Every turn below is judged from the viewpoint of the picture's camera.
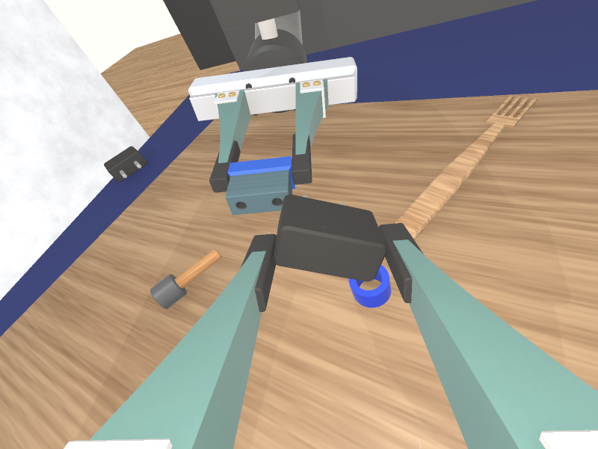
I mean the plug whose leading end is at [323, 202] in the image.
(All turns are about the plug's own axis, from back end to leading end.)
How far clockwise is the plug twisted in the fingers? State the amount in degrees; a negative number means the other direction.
19

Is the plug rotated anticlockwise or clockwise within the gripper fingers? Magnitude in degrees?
19 degrees clockwise
